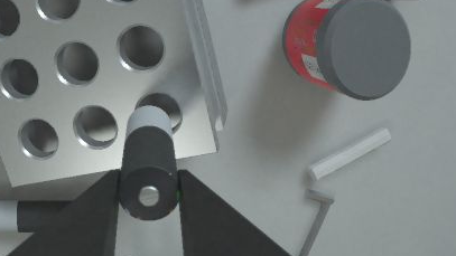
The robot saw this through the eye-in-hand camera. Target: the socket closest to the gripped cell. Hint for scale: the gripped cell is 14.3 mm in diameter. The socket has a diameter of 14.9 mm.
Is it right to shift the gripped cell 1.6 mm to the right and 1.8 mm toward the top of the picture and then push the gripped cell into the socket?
No. Tilt the gripped cell's back end 12° to the left, pivoting on its tip. Then make that move, and guide it straight in.
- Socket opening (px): (158, 115)
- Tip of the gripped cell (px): (149, 126)
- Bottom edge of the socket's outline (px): (158, 136)
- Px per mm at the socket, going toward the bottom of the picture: 2.9
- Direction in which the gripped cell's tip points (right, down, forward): [0.00, -0.39, 0.92]
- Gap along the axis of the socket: 7.2 mm
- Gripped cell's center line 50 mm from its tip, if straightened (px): (104, 194)
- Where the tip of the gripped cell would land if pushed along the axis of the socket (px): (153, 119)
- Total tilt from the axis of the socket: 12°
